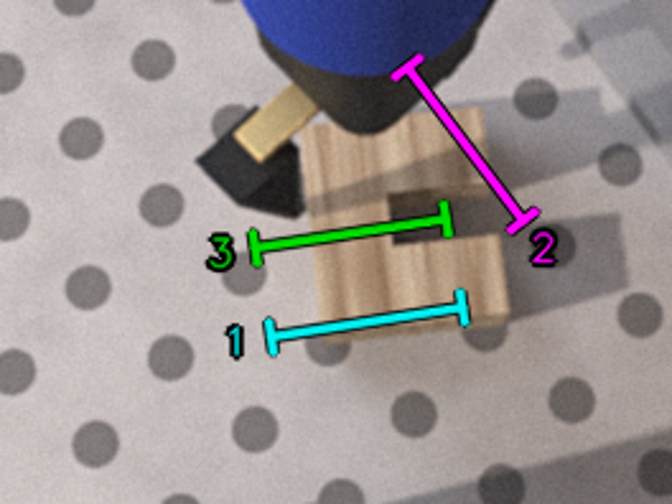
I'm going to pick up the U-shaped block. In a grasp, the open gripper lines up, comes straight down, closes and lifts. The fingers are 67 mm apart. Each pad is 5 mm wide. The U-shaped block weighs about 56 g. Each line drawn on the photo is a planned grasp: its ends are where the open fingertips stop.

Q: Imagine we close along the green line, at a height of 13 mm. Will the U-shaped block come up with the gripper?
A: Yes
